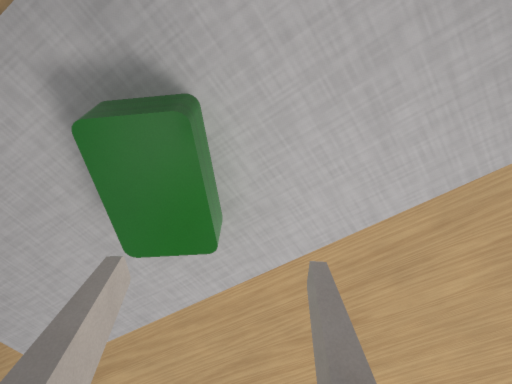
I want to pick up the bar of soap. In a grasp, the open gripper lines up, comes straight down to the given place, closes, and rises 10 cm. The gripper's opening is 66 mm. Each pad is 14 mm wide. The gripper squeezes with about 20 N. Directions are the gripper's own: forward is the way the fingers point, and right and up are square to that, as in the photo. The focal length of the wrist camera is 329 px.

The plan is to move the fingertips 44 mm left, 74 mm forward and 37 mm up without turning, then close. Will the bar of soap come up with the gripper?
No.

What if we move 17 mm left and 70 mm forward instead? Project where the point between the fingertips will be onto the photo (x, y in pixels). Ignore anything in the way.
(202, 171)

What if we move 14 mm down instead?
(219, 295)
